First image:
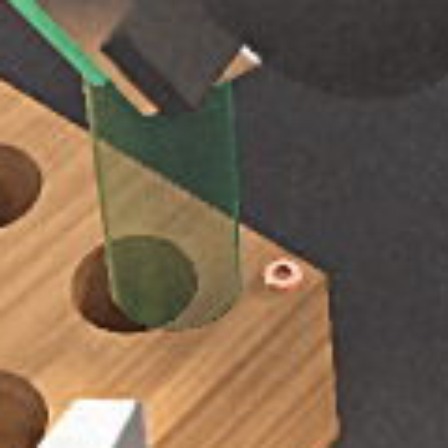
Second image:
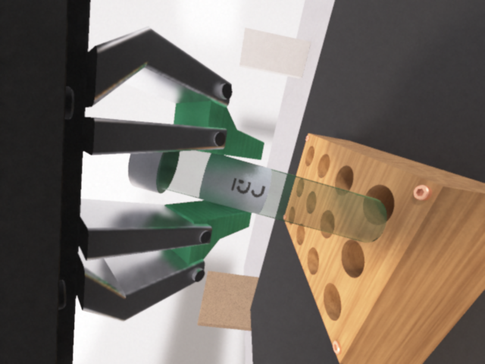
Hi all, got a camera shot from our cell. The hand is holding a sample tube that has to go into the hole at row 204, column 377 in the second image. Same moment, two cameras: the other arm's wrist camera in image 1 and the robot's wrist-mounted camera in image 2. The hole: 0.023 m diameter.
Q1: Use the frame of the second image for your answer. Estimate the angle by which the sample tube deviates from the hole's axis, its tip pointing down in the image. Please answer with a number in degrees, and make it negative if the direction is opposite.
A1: 6
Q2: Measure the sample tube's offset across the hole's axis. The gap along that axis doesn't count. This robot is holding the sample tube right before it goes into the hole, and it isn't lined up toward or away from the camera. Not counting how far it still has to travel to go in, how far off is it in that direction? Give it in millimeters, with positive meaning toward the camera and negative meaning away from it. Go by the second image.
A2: +13 mm
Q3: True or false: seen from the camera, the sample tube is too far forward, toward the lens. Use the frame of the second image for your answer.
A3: True
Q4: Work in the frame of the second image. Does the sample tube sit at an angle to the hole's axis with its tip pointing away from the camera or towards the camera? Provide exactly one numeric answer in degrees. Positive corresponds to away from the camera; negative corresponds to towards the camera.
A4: 1
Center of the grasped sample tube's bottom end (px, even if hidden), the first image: x=177, y=286
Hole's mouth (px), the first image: x=134, y=283
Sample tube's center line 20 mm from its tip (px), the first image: x=168, y=199
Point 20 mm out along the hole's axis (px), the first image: x=118, y=209
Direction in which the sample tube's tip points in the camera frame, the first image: [-0.04, 0.66, 0.75]
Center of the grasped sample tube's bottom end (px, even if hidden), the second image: x=369, y=220
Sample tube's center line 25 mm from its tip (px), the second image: x=322, y=207
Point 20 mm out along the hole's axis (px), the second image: x=343, y=199
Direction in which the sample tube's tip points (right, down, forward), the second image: [0.96, 0.27, 0.08]
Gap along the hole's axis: 13 mm
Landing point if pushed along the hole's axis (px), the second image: x=394, y=224
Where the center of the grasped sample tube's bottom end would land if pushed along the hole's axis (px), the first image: x=185, y=333
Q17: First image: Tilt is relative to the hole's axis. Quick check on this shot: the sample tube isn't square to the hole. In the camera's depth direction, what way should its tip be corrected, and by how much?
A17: Away from the camera, 5°
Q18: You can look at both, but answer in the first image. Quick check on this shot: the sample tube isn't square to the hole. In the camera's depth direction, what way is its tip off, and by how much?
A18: Toward the camera, 5°
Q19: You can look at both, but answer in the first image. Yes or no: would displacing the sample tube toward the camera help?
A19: No
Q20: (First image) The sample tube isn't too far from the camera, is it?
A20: No, it isn't.
